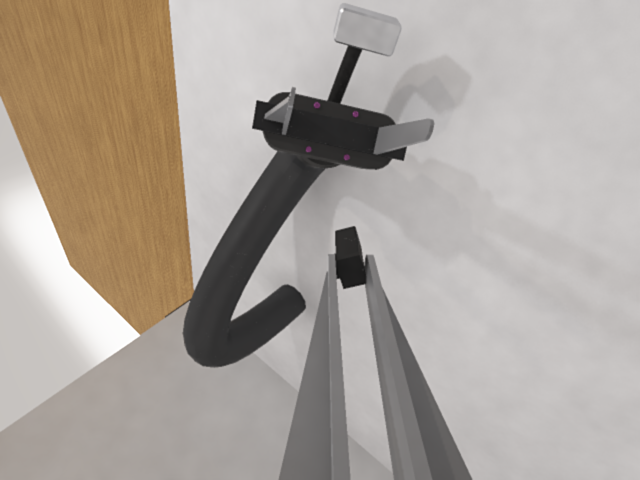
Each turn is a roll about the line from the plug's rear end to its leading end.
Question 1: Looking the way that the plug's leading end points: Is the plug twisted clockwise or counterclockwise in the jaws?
Counterclockwise
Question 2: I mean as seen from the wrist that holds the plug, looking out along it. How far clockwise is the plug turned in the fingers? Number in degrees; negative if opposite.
-18
